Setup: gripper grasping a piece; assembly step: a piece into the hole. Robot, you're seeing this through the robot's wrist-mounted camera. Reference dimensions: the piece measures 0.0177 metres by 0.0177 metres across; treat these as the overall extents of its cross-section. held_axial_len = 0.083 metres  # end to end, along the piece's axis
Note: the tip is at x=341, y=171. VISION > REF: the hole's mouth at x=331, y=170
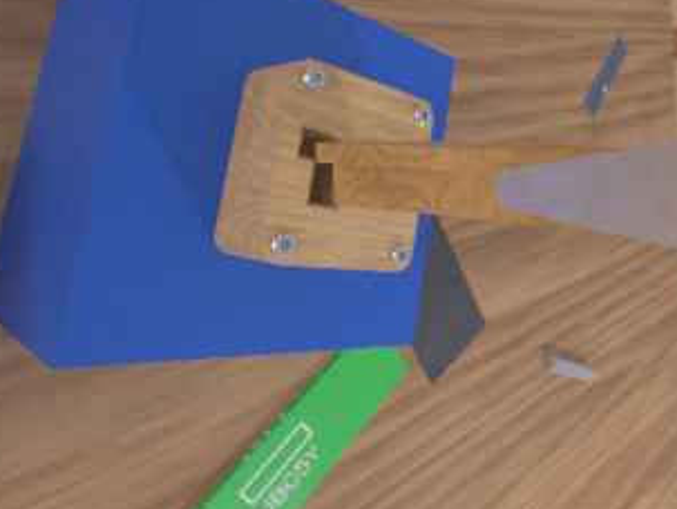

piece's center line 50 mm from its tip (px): x=487, y=181
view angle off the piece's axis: 43°
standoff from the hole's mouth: 3.4 mm
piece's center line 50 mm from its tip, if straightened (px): x=463, y=174
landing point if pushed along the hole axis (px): x=335, y=171
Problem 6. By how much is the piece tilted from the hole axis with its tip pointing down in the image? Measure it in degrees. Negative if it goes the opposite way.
-2
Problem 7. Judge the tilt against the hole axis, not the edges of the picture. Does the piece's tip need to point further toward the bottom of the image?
Yes
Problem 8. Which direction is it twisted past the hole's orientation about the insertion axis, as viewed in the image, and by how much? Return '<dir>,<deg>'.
counterclockwise,17
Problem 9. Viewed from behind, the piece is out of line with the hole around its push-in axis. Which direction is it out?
Counterclockwise
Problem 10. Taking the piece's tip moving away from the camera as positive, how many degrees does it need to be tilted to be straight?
10°
